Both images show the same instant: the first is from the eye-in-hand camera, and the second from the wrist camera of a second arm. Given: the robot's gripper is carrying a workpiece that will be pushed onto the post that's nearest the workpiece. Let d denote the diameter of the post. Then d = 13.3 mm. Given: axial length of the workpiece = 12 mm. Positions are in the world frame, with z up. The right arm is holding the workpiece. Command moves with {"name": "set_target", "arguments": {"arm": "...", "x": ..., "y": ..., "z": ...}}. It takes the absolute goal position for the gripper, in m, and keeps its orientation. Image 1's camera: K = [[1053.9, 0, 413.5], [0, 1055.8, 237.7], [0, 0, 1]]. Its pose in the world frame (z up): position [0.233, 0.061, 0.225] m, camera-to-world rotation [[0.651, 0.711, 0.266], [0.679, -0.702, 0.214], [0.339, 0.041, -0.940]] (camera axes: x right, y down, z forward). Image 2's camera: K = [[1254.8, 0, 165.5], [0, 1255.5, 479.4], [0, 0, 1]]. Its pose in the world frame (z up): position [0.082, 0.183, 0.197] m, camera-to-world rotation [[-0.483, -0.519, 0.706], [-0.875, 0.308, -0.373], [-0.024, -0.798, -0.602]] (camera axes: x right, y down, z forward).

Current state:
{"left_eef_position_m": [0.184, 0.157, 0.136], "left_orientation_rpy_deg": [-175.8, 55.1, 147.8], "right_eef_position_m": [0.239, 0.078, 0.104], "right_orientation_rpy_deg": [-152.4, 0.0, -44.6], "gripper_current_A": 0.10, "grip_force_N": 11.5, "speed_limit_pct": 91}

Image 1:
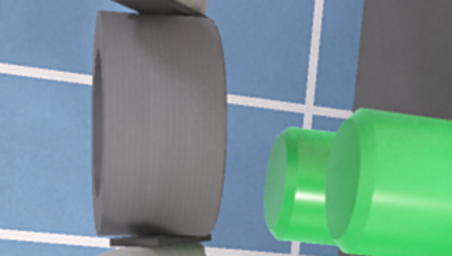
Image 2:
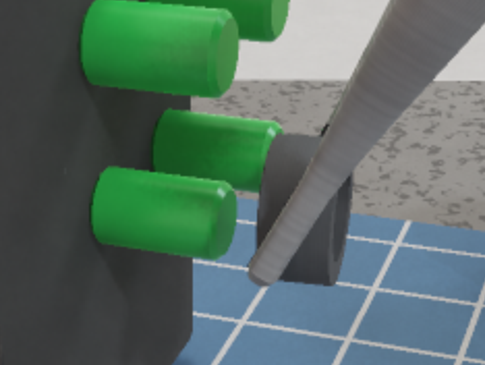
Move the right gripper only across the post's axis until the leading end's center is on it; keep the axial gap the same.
{"name": "set_target", "arguments": {"arm": "right", "x": 0.242, "y": 0.074, "z": 0.098}}
